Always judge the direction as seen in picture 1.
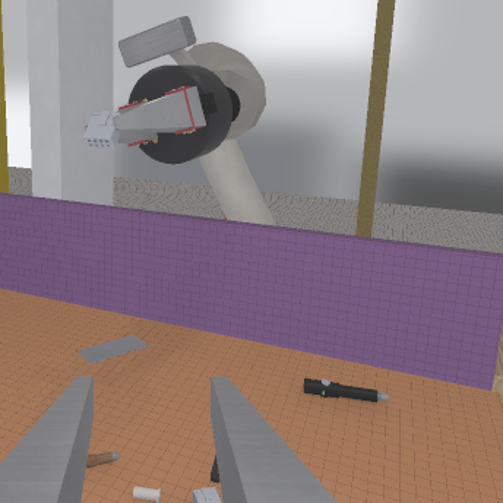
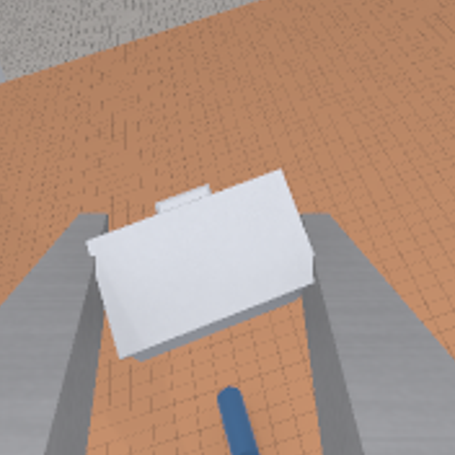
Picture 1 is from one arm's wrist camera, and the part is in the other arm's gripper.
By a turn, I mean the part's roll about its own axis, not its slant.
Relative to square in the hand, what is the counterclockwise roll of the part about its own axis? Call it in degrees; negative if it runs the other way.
-20
